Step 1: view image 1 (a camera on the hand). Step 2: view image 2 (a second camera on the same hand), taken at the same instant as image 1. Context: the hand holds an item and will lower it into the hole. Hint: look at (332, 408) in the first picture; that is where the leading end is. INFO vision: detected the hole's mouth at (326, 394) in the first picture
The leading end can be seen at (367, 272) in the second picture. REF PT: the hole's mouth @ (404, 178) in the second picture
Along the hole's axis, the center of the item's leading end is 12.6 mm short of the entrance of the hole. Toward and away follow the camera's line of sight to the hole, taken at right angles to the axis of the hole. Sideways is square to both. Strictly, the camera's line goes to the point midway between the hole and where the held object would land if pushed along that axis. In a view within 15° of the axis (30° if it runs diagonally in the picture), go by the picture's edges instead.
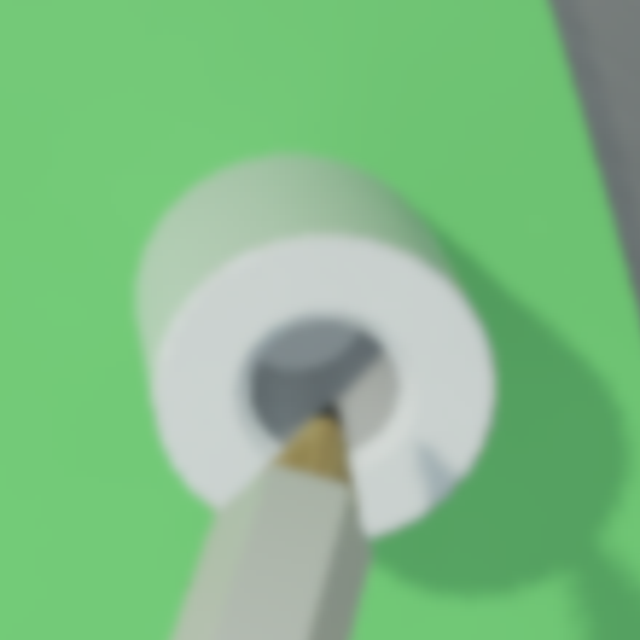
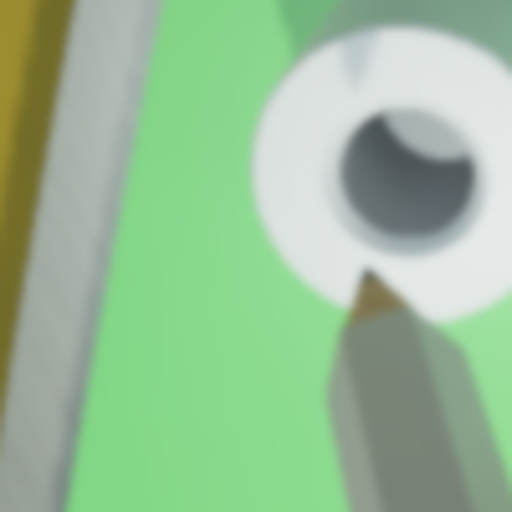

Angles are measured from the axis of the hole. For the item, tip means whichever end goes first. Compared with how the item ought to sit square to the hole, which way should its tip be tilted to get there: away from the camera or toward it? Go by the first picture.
Away from the camera
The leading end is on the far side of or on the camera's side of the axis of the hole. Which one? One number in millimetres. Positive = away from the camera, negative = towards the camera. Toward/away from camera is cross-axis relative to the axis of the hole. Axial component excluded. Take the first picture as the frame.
-3.6
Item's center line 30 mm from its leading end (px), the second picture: (414, 443)
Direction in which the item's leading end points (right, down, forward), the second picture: [-0.25, -0.34, 0.91]
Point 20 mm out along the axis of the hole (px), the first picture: (359, 489)
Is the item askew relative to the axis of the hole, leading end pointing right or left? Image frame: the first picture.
Right
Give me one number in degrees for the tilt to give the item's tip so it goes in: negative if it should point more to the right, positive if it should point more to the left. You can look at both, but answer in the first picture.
+16°
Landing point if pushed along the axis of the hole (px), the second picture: (394, 217)
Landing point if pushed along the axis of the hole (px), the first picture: (313, 353)
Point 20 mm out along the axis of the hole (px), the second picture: (361, 265)
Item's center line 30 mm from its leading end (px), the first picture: (269, 616)
